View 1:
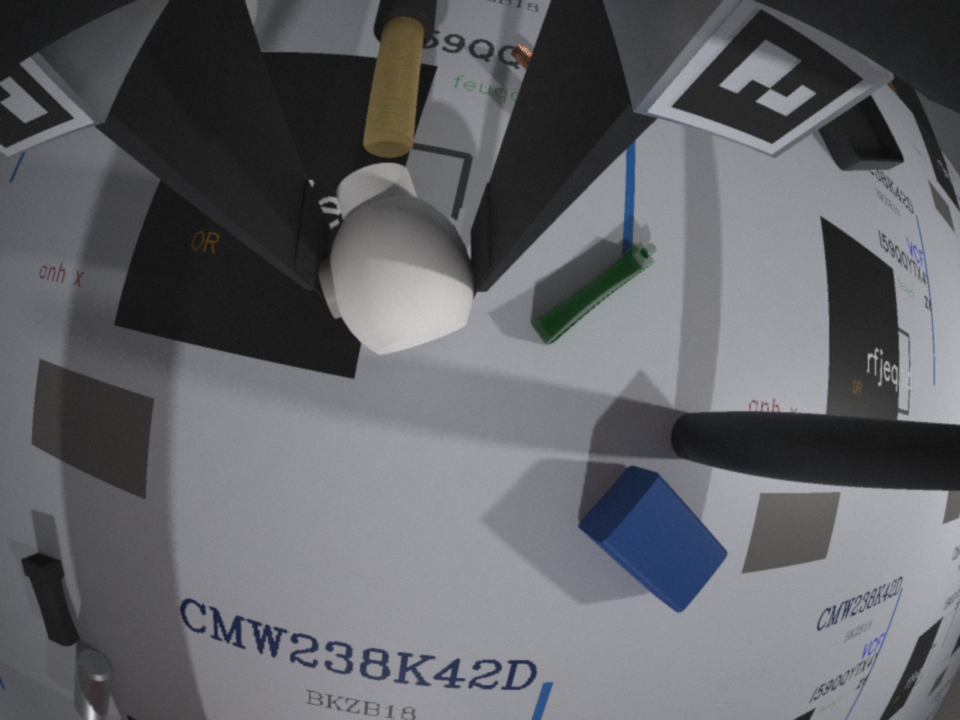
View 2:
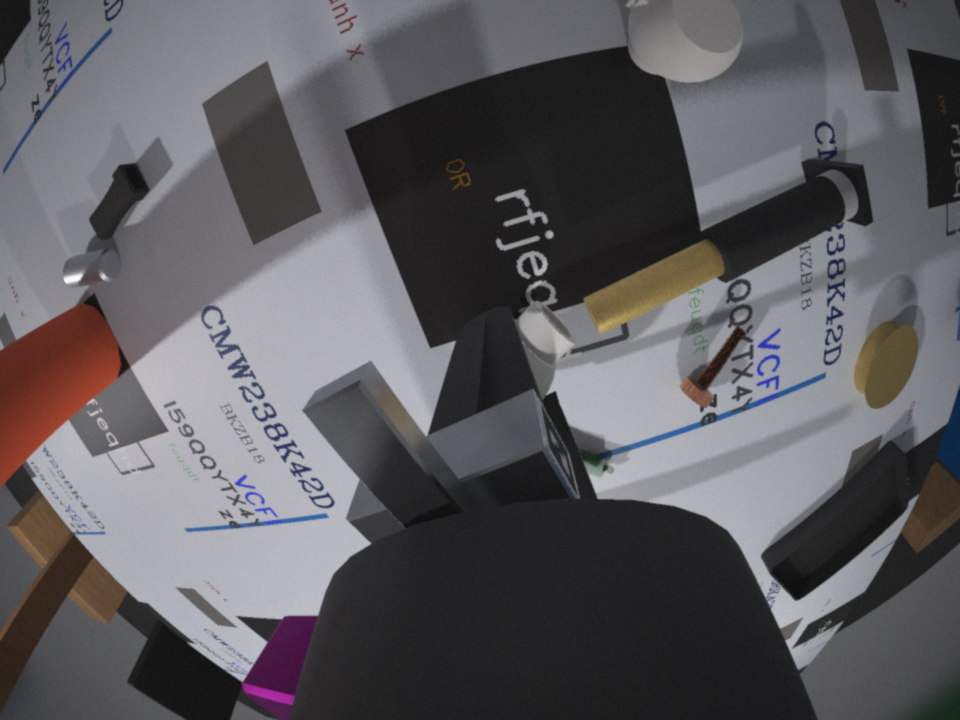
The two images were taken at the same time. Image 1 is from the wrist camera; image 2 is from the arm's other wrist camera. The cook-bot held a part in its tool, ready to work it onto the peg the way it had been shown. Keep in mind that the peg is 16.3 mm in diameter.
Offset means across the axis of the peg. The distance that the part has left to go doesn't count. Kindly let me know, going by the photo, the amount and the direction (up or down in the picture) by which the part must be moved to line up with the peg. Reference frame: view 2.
Down, 4.3 mm
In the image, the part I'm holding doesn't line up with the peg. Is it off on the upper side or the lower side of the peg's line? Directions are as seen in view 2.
upper
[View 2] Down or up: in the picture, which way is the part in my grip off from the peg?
up
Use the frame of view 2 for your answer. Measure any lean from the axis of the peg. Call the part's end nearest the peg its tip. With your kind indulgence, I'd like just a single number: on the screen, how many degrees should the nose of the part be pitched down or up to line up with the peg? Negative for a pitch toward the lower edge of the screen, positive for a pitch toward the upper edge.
-17°
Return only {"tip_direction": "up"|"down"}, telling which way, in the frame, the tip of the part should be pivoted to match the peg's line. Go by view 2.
{"tip_direction": "down"}
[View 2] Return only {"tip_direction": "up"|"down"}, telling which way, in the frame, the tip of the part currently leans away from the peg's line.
{"tip_direction": "up"}
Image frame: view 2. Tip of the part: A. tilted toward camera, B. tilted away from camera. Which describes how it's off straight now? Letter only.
A
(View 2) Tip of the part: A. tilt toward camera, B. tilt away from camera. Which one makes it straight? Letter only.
B
